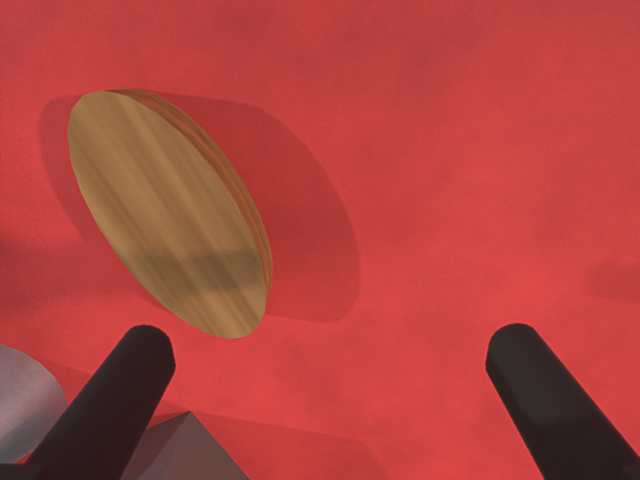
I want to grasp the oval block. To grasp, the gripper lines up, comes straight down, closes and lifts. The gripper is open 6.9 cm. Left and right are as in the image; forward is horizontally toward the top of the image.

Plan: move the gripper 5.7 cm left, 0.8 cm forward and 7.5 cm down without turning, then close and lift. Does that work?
Yes

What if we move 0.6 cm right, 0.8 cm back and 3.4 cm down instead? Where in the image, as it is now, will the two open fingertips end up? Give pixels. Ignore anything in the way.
(237, 304) and (461, 303)

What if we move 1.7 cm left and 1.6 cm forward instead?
(81, 290) and (414, 289)

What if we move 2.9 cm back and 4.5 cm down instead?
(230, 336) and (425, 336)

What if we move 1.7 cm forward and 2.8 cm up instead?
(87, 384) and (581, 383)

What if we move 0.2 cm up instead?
(170, 359) and (490, 358)

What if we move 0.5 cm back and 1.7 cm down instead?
(199, 325) and (459, 324)

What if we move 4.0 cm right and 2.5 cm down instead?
(347, 297) and (597, 295)
